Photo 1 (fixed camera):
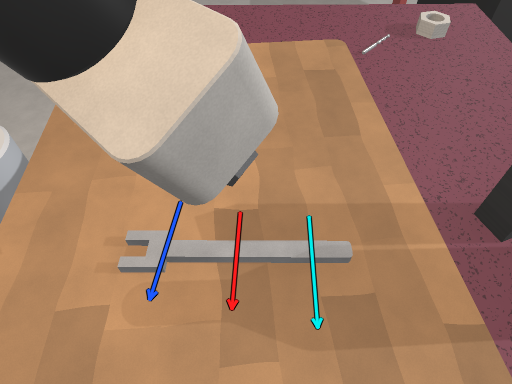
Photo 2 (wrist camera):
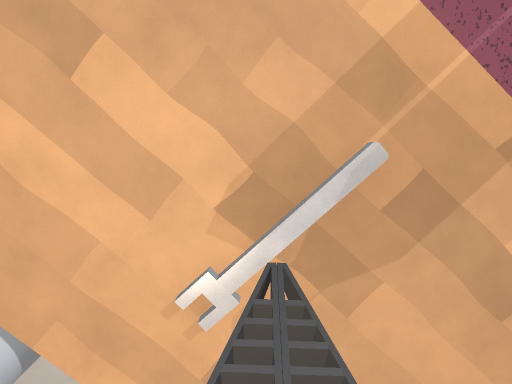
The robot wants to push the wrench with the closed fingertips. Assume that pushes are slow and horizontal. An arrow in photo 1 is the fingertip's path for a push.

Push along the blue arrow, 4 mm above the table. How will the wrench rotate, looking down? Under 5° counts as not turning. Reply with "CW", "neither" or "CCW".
CCW
